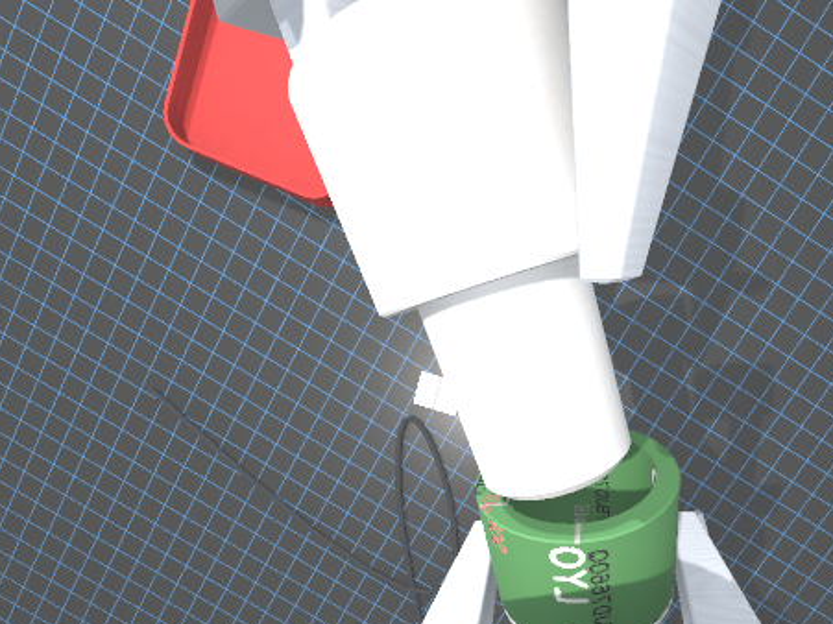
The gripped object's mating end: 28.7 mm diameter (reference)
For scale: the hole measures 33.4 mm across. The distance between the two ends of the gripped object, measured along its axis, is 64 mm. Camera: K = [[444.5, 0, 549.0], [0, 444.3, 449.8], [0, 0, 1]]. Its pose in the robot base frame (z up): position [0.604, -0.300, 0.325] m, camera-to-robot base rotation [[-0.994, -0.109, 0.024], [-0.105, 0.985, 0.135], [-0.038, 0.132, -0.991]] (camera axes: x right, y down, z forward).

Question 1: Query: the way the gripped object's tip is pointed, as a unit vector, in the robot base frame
[-0.37, 0.90, -0.24]
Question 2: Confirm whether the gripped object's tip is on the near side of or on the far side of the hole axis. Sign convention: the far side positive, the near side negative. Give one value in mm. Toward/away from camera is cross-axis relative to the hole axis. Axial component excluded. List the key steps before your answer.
Tip at x=559, y=466, hole at x=575, y=471
Gap along the axis ≈ 6.0 mm
Pushed straight in, it lands at x=561, y=491
Its miss has a component of 18.8 px to the near side
Scale that way ≈ 2.83 px/mm
Offset = 18.8 / 2.83 = 6.6 mm
So: -6.6
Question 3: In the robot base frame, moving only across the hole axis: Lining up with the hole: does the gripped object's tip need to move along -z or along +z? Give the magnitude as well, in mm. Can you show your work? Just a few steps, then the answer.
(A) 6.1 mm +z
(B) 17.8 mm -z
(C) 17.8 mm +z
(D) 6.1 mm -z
Move right ≈ 3.2 mm, along [-0.98, -0.21, -0.02]
Move to the far side ≈ 6.6 mm, along [0.10, -0.39, -0.91]
z: 3.2 × -0.02 + 6.6 × -0.91 = -6.1 mm
So: D
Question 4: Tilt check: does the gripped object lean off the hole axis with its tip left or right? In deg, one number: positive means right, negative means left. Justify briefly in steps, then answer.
Tip at x=559, y=466
50 mm back along its center line: x=468, y=179
If it were straight, that would be at x=524, y=156
The difference has a component of 62.3 px left
At about 6.95 px/mm, that's 62.3 / 6.95 = 9.0 mm
Its rear end leans asin(9.0 / 50) = 10° that way, so its tip points right
So: 10
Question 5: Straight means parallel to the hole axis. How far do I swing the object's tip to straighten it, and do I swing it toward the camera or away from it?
10°, away from the camera
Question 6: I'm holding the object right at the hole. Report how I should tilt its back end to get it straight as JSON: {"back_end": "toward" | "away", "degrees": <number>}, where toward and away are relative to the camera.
{"back_end": "toward", "degrees": 10}
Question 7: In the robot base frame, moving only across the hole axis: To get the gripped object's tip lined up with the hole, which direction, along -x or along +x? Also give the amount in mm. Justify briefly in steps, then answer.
Move right ≈ 3.2 mm, along [-0.98, -0.21, -0.02]
Move to the far side ≈ 6.6 mm, along [0.10, -0.39, -0.91]
x: 3.2 × -0.98 + 6.6 × 0.1 = -2.5 mm
So: -x, 2.5 mm
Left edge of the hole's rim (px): x=497, y=479
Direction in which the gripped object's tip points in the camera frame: [0.28, 0.89, 0.35]
